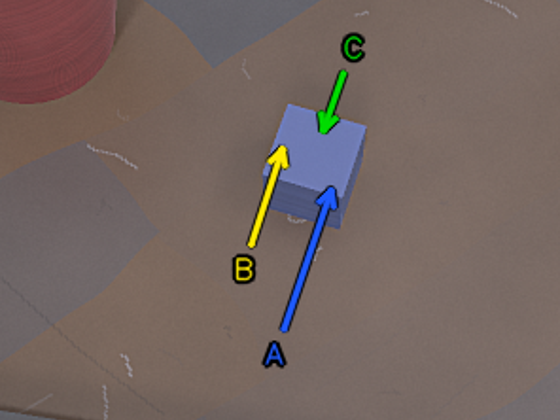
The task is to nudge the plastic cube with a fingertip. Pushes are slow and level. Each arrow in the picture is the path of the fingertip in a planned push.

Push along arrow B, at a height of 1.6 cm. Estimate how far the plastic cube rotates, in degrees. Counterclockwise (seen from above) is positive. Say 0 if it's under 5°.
-54
